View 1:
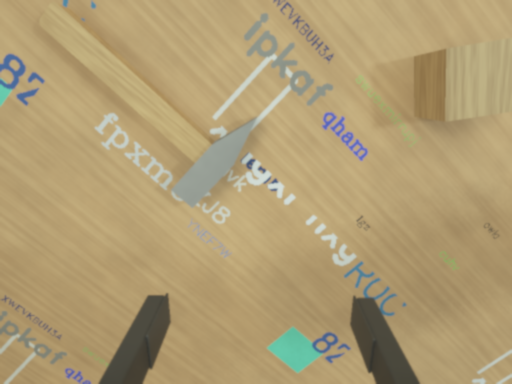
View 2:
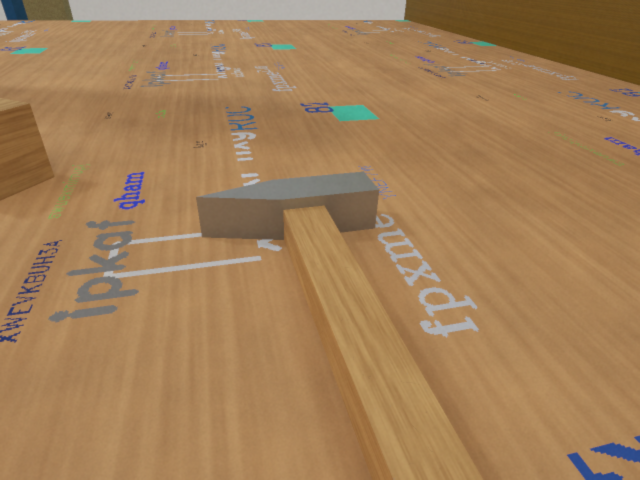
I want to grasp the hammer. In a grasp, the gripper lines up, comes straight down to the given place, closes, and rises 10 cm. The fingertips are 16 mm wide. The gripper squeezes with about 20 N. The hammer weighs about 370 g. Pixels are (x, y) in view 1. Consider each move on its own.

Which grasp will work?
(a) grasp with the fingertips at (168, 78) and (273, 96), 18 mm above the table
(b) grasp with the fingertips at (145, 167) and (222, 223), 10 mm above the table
(b)

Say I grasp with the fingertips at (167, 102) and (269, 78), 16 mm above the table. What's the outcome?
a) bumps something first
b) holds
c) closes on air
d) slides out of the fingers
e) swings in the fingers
a

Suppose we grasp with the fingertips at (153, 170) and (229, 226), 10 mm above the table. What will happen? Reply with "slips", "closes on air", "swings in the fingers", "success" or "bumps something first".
success
